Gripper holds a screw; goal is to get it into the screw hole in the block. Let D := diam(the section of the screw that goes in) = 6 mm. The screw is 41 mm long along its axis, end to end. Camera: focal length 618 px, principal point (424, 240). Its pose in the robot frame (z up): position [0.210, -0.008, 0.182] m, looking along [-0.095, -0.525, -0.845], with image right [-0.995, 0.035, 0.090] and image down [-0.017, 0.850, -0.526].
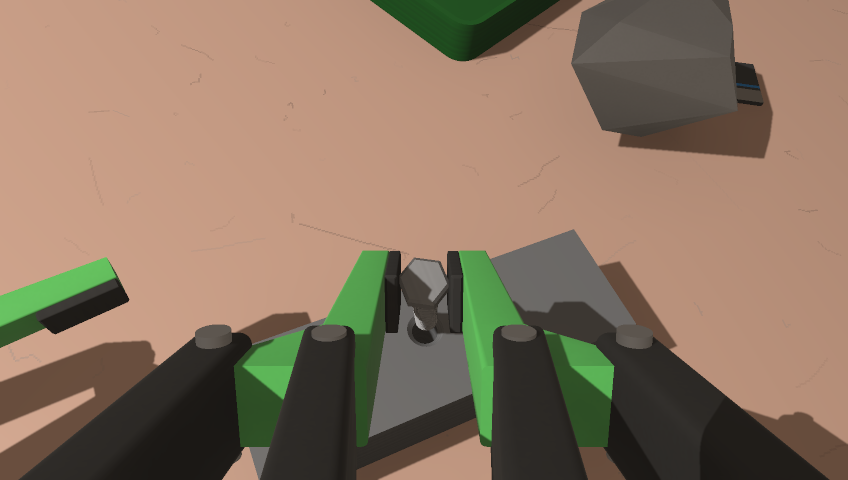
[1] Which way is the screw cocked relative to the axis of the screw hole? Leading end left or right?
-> Right
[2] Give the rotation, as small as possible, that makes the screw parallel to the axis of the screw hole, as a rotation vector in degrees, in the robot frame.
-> [13, -6, 0]
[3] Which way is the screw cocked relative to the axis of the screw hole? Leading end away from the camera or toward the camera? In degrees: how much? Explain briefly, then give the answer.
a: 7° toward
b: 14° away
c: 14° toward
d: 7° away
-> If it were straight, the screw would be seen about 25° from end-on
It's seen about 11° from end-on
Its back end leans 25 - 11 = 14° toward the camera, so its leading end points away from the camera
=> b
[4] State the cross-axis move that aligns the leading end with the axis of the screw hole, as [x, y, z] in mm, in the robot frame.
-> [0.0, 1.5, 0.0]
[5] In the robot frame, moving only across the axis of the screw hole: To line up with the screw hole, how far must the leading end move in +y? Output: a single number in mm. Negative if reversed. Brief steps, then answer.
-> Move right ≈ 0.3 mm, along [-0.97, 0.24, 0.00]
Move away from the camera ≈ -1.4 mm, along [-0.24, -0.97, 0.00]
y: 0.3 × 0.24 + -1.4 × -0.97 = 1.4 mm
=> +1.4
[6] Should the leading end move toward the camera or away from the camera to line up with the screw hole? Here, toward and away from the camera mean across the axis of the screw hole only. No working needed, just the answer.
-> Toward
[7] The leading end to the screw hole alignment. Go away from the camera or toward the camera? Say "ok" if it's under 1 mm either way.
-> Toward
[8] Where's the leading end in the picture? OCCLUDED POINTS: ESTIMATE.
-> (426, 319)
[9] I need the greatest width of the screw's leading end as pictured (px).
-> 22
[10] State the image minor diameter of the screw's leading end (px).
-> 21
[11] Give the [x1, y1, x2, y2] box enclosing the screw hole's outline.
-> [412, 317, 438, 341]
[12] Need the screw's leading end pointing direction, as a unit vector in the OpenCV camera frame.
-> [0.02, 0.31, 0.95]
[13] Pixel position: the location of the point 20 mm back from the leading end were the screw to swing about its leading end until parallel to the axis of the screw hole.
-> (434, 284)
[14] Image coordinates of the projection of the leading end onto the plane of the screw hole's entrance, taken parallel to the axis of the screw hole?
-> (425, 324)
